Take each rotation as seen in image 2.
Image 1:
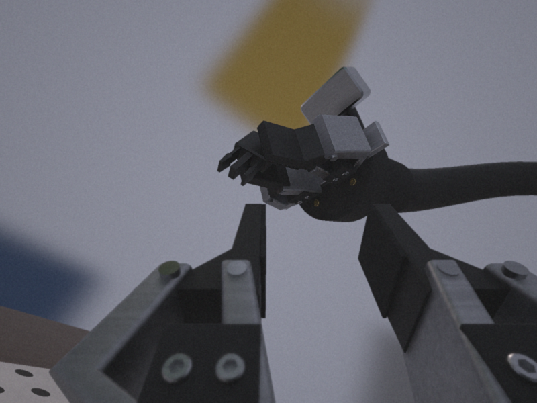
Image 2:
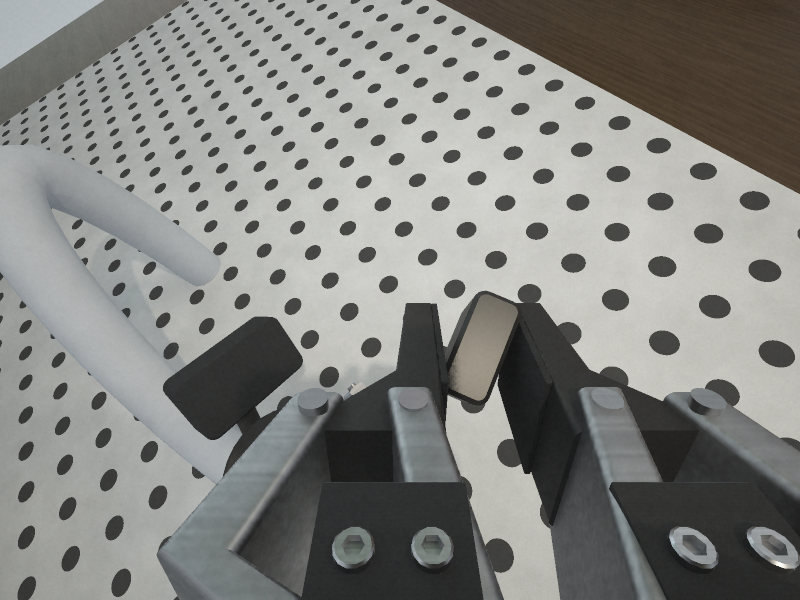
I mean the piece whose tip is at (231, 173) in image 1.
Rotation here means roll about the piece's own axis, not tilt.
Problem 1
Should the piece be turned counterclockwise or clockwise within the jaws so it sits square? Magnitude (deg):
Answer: Counterclockwise, 24 degrees
